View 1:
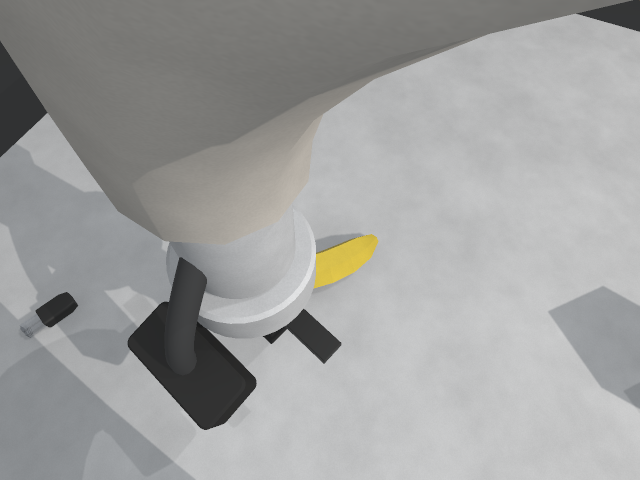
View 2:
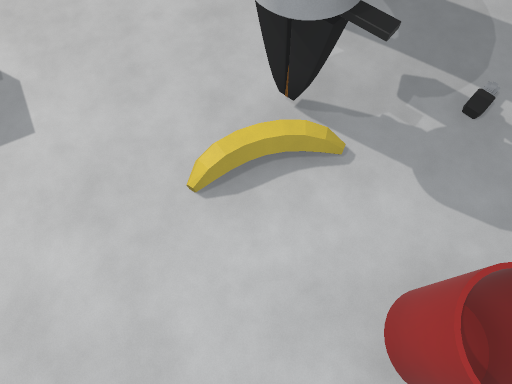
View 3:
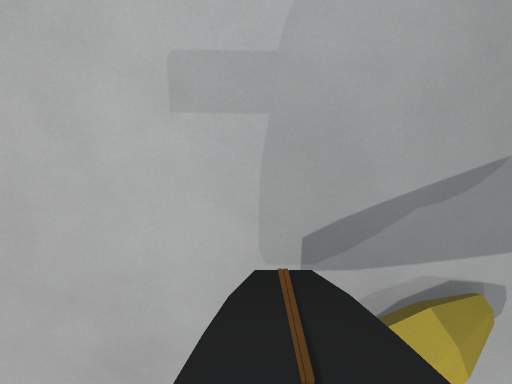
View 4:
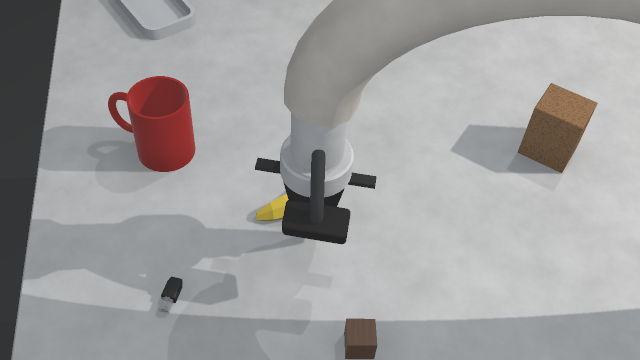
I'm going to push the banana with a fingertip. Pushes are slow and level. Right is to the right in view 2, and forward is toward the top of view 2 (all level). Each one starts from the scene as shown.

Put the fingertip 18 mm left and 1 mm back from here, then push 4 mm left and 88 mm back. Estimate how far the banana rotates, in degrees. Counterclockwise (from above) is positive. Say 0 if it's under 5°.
-45

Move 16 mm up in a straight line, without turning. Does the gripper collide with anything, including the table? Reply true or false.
false

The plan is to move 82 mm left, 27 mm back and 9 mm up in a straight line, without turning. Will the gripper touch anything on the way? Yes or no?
No

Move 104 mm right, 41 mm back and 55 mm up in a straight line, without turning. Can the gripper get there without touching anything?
Yes
